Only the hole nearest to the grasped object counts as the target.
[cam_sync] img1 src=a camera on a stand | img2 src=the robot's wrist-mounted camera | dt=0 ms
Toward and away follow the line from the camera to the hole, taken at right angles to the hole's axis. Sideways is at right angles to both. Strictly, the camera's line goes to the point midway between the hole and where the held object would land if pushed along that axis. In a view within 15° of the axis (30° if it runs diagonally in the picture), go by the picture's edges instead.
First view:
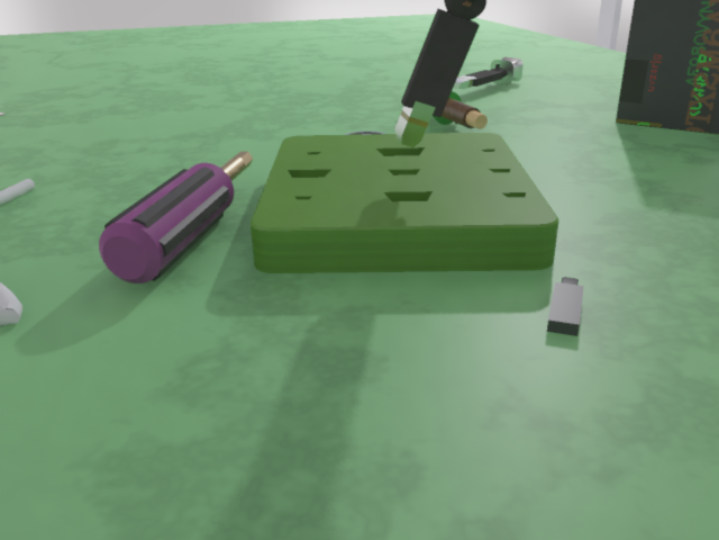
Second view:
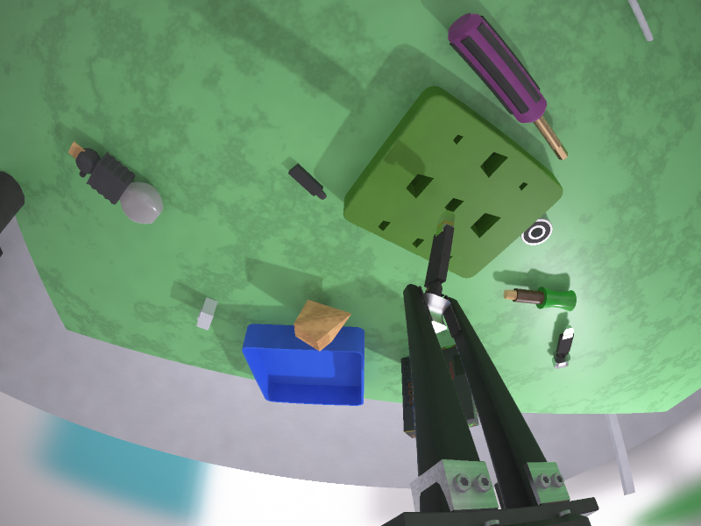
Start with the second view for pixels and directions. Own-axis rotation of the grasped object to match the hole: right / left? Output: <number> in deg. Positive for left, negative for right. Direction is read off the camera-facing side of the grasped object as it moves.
-8.2
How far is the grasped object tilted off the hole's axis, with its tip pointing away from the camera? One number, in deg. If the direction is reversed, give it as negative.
-10.5
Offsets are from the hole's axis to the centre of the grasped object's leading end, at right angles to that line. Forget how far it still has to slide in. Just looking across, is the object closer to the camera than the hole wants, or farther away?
closer
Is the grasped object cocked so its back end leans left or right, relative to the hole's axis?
Left
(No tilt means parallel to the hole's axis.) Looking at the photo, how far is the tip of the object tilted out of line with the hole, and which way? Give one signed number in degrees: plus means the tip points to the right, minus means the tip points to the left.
18.2°
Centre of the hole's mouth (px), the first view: [404, 172]
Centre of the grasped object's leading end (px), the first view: [406, 144]
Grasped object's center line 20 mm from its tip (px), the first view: [428, 91]
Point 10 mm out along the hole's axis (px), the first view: [404, 145]
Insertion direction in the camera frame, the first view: [0.02, 0.90, 0.44]
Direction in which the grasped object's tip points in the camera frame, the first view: [-0.33, 0.82, 0.47]
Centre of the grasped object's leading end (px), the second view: [446, 213]
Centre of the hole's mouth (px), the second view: [453, 205]
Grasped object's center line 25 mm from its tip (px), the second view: [440, 249]
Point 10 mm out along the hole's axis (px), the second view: [456, 215]
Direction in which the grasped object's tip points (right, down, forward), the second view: [0.26, -0.85, 0.46]
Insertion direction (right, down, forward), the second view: [0.04, -0.71, 0.70]
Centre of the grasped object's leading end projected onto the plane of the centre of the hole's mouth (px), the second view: [443, 199]
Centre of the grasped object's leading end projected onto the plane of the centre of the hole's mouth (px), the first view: [406, 178]
